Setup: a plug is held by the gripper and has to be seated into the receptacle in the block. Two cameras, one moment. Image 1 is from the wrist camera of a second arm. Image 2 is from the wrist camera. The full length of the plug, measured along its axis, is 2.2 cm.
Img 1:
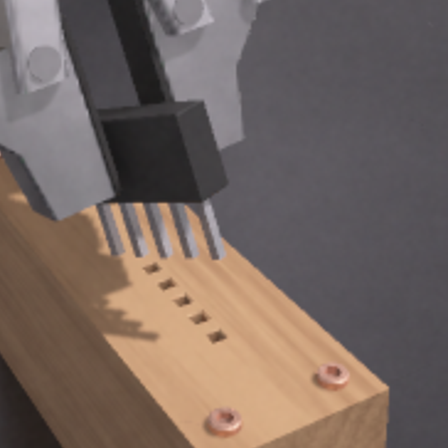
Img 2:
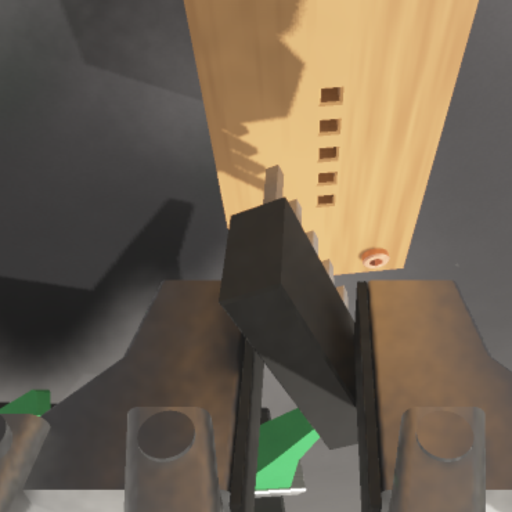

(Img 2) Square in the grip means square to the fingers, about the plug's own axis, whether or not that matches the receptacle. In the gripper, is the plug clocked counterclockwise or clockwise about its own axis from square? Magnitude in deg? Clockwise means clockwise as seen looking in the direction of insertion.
Counterclockwise, 23 deg
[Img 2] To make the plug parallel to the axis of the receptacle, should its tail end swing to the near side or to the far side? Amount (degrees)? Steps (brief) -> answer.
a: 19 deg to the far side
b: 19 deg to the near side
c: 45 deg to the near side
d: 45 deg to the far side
If it were straight, the plug would be seen about 59° from end-on
It's seen about 40° from end-on
Its tail end leans 59 - 40 = 19° to the near side, so its leading end points to the far side
Answer: a
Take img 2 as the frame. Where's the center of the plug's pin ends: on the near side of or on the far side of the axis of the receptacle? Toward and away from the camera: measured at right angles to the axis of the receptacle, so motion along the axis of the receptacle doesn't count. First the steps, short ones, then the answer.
Img 2: leading end at (310, 236), receptacle at (327, 154)
Img 1: leading end at (166, 255), receptacle at (182, 299)
Let g be the gap along the axis, d the offset away from img 2's camera, and s the offset to the right in img 2
s ≈ -3.6 mm
In img 2 it looks 9.2 mm out along the axis: 0.79 g + 0.61 d + 0.02 s = 9.2
In img 1 it looks 6.4 mm out along the axis: 0.81 g - 0.48 d + 0.33 s = 6.4
Solving: g = 10.4 mm, d = 1.7 mm
Answer: Far side
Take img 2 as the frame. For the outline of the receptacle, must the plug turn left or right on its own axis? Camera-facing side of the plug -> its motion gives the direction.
Right
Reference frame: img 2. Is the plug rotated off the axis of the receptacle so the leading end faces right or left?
Right
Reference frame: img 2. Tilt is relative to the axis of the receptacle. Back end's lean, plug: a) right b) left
b
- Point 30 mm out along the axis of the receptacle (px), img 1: (176, 125)
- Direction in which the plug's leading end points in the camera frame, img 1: [0.29, 0.93, 0.21]
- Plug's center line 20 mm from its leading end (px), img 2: (308, 361)
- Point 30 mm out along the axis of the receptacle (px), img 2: (362, 376)
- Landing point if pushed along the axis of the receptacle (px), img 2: (300, 167)
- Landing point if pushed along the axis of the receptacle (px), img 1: (169, 314)
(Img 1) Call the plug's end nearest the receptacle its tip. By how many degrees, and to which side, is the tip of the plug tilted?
15° to the right
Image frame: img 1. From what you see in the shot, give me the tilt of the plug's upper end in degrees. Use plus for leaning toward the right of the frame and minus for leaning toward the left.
-15°
